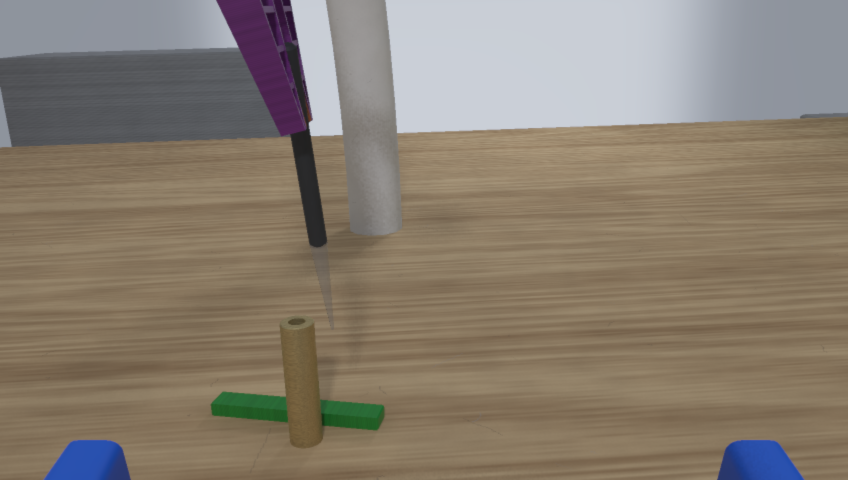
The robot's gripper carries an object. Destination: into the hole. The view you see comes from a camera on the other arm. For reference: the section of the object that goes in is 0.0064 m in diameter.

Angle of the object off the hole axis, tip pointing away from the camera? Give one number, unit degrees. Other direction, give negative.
+15.7

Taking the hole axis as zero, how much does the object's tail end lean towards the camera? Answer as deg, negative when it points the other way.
+15.7

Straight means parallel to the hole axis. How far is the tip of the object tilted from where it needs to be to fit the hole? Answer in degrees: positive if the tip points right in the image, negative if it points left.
+4.7°

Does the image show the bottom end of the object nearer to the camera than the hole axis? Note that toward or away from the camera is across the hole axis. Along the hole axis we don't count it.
yes

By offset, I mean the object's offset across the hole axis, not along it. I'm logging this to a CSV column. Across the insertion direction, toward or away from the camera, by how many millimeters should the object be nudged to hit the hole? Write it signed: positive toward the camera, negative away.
-11.3

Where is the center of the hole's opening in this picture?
[296, 321]

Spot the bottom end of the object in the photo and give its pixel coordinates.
[332, 328]

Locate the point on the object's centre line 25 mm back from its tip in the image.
[324, 277]

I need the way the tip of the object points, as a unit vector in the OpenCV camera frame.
[0.06, 0.83, 0.55]

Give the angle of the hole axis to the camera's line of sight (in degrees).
67.2

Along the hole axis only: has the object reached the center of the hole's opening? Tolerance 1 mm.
yes

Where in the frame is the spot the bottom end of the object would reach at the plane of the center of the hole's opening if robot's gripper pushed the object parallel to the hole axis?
[332, 329]

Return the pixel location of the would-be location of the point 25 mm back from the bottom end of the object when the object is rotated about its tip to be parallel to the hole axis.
[328, 268]

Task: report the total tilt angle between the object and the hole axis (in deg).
16.4
